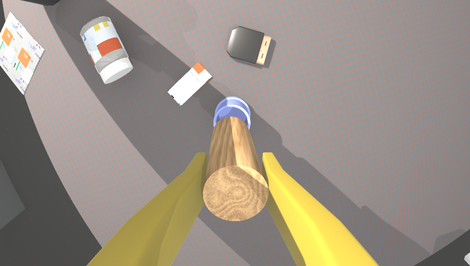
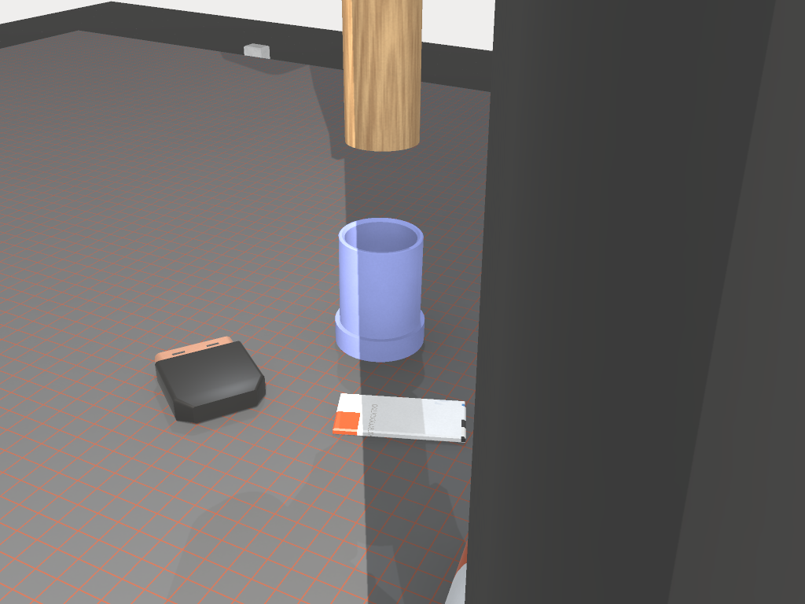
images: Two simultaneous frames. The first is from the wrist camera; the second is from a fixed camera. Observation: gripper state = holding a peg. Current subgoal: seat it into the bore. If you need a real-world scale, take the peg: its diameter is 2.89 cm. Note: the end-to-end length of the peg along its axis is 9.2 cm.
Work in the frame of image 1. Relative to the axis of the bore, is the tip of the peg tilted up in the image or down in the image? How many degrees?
1° up
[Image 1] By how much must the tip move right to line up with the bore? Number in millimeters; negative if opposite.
0.0
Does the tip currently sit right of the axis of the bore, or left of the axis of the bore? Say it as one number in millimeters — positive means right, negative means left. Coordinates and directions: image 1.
0.0
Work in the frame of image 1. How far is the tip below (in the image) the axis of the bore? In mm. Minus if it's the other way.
0.0
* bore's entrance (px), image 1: (231, 123)
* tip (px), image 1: (231, 134)
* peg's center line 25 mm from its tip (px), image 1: (231, 145)
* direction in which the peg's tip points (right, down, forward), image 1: [-0.04, -0.28, 0.96]
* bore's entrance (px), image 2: (381, 234)
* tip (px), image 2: (382, 140)
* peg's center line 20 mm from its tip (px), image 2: (382, 88)
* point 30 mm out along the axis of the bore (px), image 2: (382, 165)
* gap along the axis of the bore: 40.1 mm
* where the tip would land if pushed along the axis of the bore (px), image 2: (381, 234)
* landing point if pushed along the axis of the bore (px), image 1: (231, 123)
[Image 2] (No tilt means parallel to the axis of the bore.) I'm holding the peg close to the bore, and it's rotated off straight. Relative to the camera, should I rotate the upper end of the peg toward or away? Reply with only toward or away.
toward
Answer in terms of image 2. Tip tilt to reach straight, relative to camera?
3° away from the camera.
